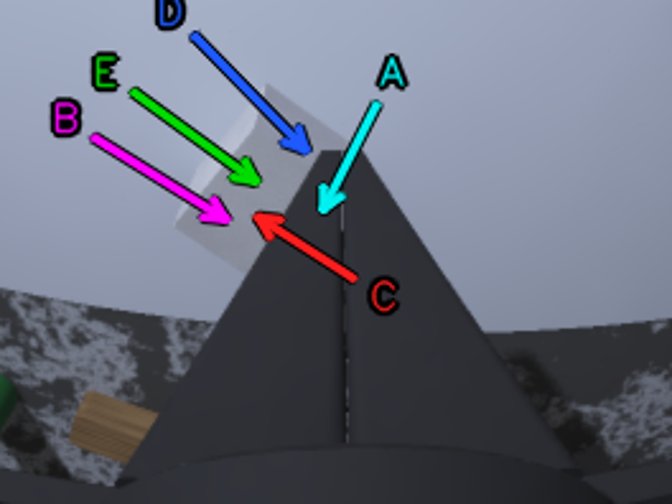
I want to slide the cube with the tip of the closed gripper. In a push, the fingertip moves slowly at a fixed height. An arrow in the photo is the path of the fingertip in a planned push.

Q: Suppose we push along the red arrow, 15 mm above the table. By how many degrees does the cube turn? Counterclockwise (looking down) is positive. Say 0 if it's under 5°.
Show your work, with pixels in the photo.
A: The push goes from (353, 278) to (258, 217).
In the photo, it goes mostly left.
The center of mass is at (275, 188). Projected to the push's height, it's at (277, 177).
The push's line passes below the center of mass.
Pushing left, below the center of mass, turns it clockwise.
Answer: -38
